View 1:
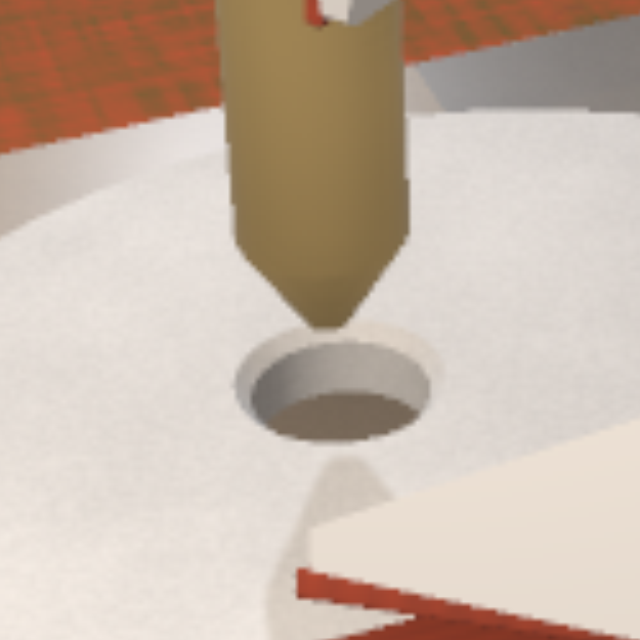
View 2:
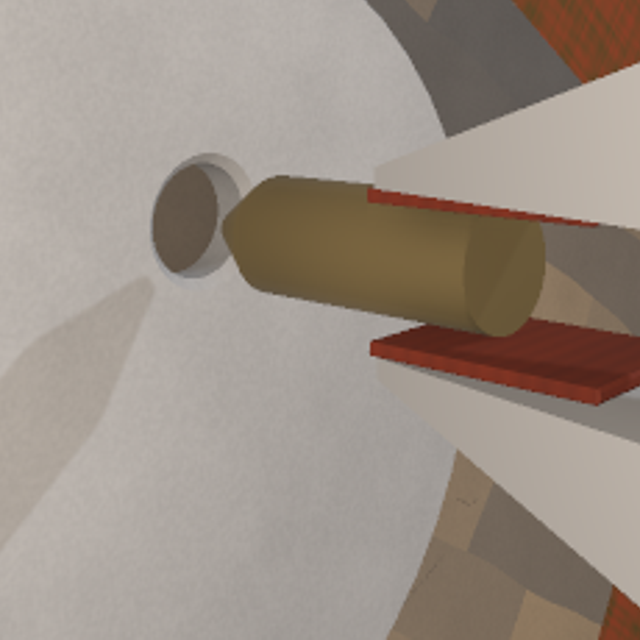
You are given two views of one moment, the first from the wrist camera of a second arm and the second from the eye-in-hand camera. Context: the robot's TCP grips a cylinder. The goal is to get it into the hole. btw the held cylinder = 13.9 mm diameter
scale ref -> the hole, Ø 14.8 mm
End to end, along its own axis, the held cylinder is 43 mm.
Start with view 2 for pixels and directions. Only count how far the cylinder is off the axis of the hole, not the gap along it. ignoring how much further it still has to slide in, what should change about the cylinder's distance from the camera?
make it farther
